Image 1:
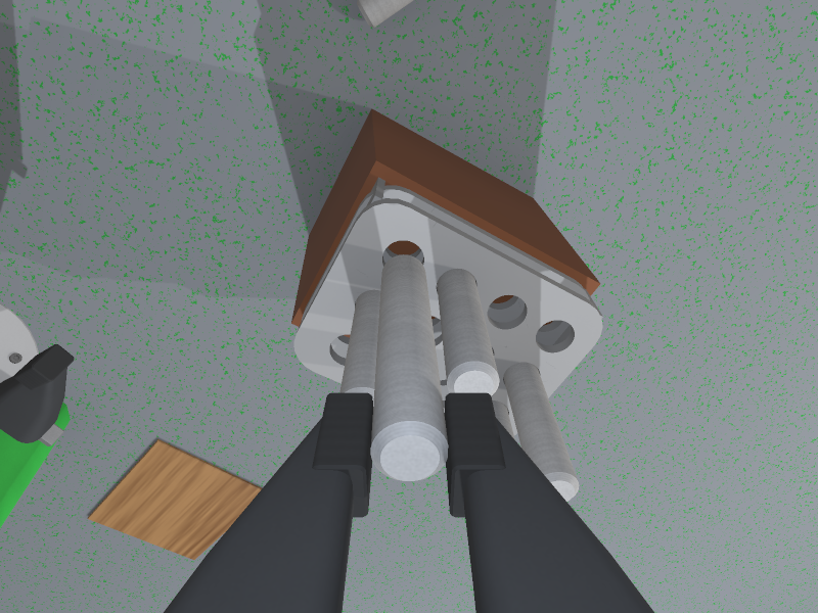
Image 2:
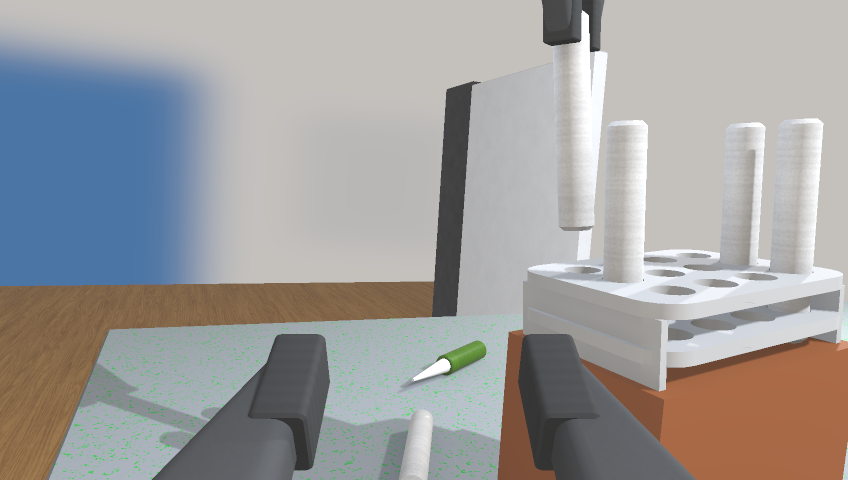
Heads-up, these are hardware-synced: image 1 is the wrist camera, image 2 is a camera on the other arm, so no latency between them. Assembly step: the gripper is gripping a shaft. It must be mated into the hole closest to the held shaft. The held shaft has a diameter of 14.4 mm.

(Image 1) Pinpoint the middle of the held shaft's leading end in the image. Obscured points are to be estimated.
[403, 273]
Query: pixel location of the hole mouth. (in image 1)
[403, 259]
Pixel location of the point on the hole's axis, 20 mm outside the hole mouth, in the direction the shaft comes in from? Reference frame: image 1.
[402, 285]
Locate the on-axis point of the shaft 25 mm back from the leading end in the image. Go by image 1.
[404, 306]
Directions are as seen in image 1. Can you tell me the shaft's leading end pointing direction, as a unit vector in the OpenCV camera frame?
[-0.02, -0.44, 0.90]
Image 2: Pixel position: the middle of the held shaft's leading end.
[576, 230]
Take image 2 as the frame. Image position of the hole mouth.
[582, 269]
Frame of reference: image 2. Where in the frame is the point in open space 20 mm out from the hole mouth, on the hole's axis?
[582, 221]
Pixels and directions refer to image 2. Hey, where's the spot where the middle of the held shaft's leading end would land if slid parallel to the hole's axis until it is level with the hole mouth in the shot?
[575, 269]
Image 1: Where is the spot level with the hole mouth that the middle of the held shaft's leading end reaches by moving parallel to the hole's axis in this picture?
[404, 253]
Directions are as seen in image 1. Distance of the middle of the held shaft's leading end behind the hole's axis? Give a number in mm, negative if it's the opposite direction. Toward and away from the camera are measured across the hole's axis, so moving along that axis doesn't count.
-2.7
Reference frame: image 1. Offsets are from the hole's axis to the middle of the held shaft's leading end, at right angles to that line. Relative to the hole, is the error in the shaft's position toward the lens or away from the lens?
Toward the lens
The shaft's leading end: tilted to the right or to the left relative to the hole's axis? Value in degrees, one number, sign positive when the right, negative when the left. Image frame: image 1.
-1
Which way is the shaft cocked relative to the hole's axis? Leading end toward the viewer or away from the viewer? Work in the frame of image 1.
Away
